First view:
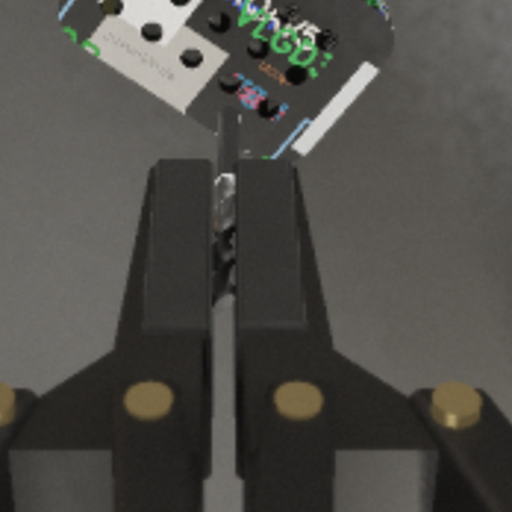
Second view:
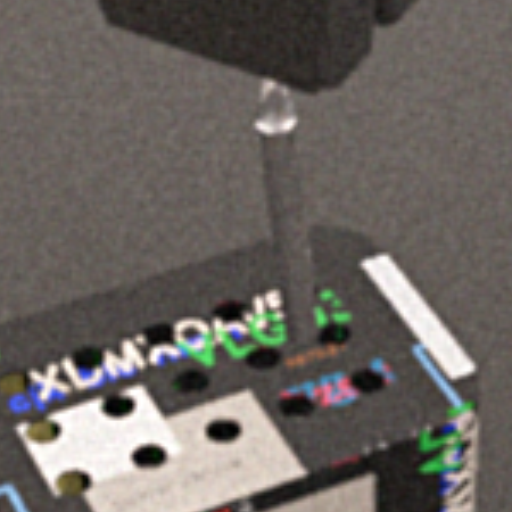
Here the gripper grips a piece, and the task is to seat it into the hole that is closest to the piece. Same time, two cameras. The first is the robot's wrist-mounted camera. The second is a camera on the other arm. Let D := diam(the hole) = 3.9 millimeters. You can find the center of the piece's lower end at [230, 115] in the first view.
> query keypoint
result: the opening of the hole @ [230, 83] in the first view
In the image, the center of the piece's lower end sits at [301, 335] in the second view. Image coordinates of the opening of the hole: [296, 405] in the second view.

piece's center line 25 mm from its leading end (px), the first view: [227, 184]
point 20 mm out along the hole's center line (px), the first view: [229, 140]
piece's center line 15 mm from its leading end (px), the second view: [286, 211]
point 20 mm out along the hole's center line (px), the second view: [290, 251]
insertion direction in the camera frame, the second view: [0.01, 0.65, 0.76]
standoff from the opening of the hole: 9.8 mm
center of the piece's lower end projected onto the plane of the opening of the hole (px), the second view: [304, 408]
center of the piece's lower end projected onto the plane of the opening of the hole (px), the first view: [230, 88]
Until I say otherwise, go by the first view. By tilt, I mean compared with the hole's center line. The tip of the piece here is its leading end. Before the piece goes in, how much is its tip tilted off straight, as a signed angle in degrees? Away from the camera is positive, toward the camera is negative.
+4.1°
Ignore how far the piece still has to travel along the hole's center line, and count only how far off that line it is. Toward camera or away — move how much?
0.9 mm toward the camera.
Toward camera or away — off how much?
0.9 mm away from the camera.
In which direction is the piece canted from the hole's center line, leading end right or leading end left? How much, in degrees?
0.7 degrees right
